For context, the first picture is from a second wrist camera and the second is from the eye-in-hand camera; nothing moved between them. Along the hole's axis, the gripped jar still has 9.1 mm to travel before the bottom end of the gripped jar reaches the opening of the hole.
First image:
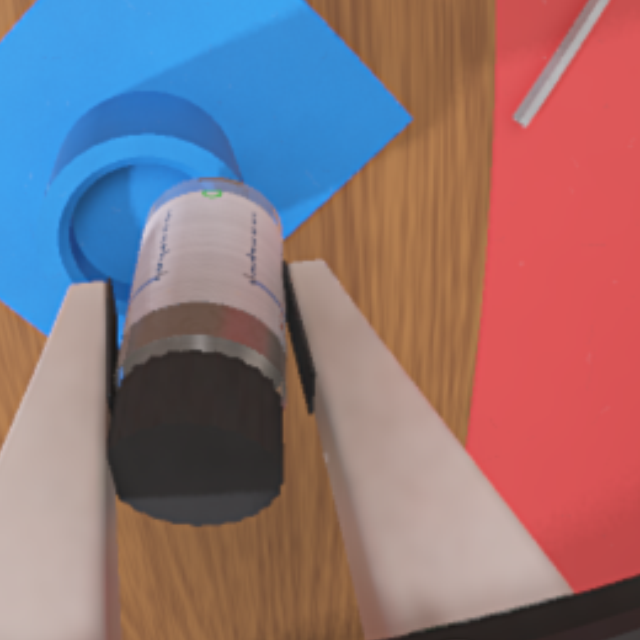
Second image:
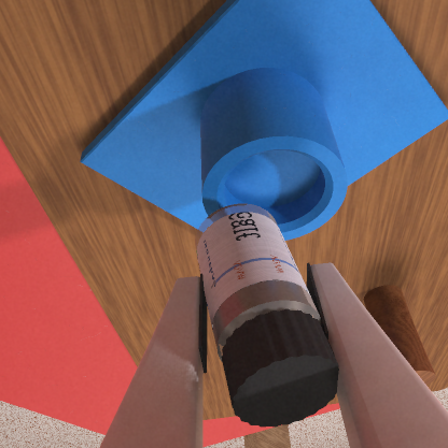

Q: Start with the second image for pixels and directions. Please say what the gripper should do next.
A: Tilt the gripped jar's tail end 9° left and 11° away from the camera, pivoting on its leading end. Move the gripped jar 12.8 mm right and 4.9 mm towards the camera. Then push it straight in.
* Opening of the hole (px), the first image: [146, 241]
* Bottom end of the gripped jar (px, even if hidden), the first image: [214, 228]
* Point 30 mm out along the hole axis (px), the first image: [147, 322]
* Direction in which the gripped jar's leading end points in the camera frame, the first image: [0.04, -0.58, 0.81]
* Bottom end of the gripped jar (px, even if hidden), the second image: [236, 235]
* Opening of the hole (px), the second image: [275, 195]
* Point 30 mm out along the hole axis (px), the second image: [290, 278]
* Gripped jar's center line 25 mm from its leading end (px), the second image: [255, 294]
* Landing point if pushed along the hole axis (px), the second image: [234, 212]
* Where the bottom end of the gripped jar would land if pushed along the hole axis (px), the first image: [210, 208]
